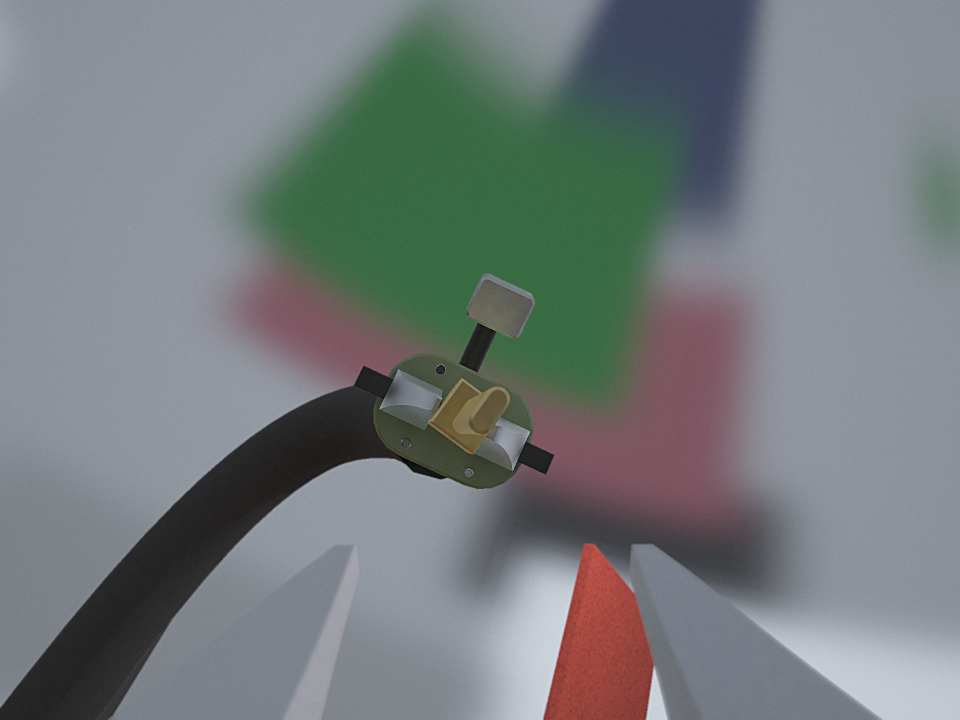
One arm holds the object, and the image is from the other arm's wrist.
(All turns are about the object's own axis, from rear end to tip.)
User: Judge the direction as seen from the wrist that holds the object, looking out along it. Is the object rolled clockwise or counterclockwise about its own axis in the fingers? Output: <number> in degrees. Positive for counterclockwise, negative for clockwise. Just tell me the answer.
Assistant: 11
